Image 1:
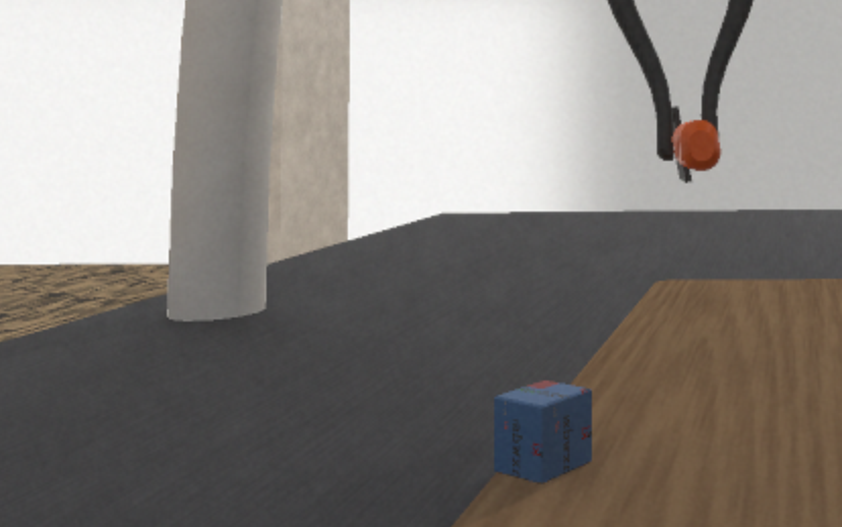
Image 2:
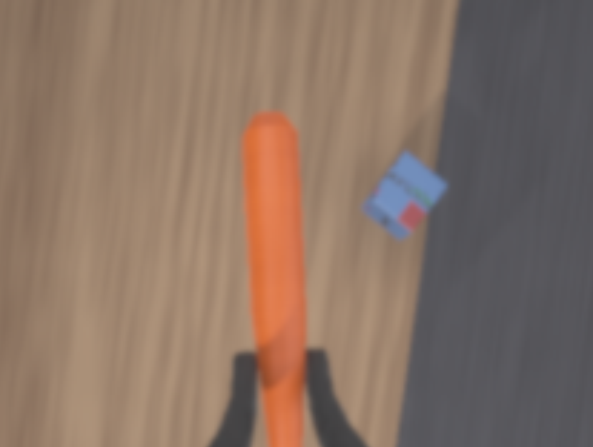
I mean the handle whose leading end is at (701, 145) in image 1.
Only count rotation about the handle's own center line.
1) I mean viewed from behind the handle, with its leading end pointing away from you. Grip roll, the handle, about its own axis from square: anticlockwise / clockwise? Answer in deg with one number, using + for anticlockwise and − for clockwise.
-10
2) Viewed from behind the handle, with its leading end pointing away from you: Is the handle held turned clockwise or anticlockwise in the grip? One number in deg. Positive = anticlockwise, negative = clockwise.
-10
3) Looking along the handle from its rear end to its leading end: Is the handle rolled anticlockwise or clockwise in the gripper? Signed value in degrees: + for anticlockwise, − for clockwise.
-10
